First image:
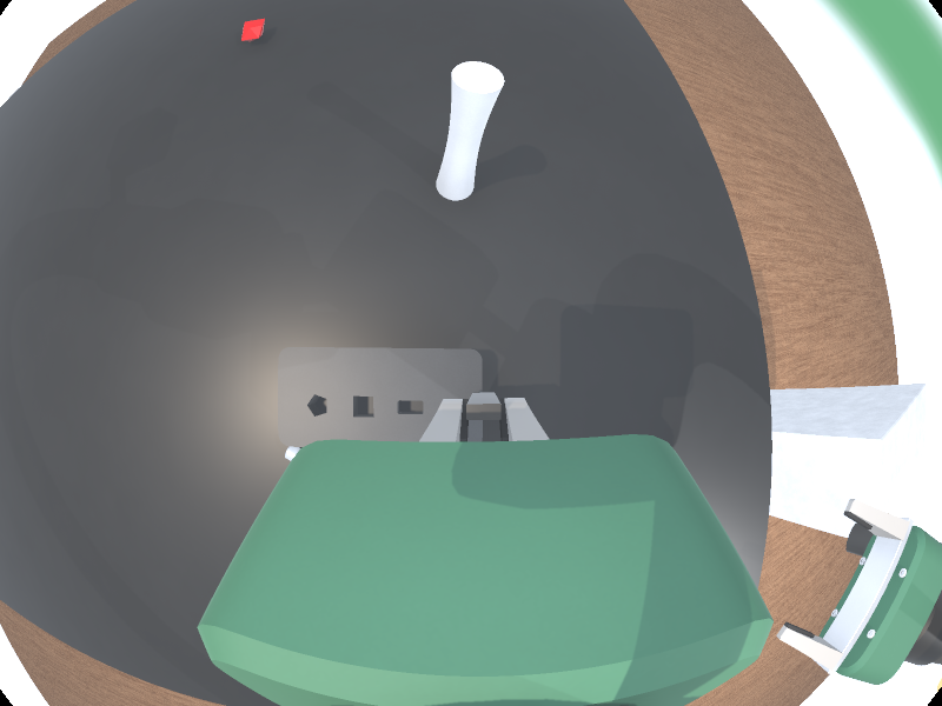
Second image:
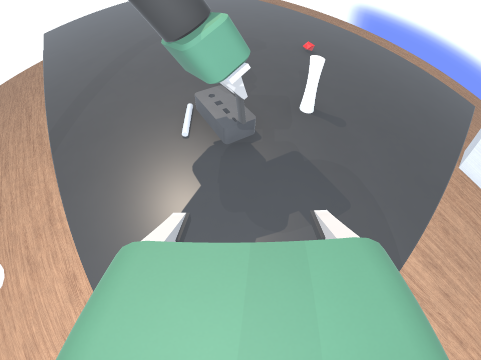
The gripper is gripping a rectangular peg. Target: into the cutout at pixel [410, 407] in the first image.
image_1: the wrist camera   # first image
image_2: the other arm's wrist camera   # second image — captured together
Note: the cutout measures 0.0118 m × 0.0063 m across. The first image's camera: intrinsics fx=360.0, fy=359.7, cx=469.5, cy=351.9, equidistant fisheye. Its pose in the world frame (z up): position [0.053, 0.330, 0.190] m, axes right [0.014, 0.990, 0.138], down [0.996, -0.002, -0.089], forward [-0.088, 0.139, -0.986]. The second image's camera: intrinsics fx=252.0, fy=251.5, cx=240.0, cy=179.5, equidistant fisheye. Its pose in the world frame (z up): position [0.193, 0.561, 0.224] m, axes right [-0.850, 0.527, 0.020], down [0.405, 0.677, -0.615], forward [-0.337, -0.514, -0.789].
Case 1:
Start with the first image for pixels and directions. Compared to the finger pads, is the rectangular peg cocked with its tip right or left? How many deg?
0°

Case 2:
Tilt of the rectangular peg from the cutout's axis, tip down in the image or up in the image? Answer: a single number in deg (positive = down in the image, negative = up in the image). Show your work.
Tip at (483, 397)
50 mm back along its center line: (483, 409)
If it were straight, that would be at (511, 403)
The difference has a component of 5.8 px down in the image
At about 3.12 px/mm, that's 5.8 / 3.12 = 1.9 mm
Its rear end leans asin(1.9 / 50) = 2° that way, so its tip points up in the image
Final answer: -2

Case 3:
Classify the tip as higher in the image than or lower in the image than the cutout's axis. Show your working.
Tip at (483, 397), cutout at (410, 407)
Gap along the axis ≈ 2.3 mm
Pushed straight in, it lands at (482, 397)
Its miss has a component of 9.6 px up in the image
Scale that way ≈ 2.18 px/mm
Offset = 9.6 / 2.18 = 4.4 mm
Final answer: Higher

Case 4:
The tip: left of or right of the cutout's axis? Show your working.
Tip at (483, 397), cutout at (410, 407)
Gap along the axis ≈ 2.3 mm
Pushed straight in, it lands at (482, 397)
Its miss has a component of 72.5 px right
Scale that way ≈ 2.19 px/mm
Offset = 72.5 / 2.19 = 33.1 mm
Final answer: Right

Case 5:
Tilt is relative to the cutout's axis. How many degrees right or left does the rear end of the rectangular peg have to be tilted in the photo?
10° right.
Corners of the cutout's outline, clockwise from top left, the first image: (397, 400), (423, 400), (423, 414), (397, 414)
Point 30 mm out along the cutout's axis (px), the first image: (408, 412)
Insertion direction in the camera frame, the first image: [-0.14, 0.09, 0.99]
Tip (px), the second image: (242, 122)
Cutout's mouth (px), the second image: (226, 110)
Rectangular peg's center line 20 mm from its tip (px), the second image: (240, 107)
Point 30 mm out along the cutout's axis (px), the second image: (225, 91)
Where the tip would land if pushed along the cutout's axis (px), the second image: (242, 123)

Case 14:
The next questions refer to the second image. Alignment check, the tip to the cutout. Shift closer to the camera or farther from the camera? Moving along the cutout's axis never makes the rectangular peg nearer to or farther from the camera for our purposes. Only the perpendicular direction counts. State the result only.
Farther

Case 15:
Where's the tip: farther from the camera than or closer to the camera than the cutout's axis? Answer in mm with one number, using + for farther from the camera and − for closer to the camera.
-26.5
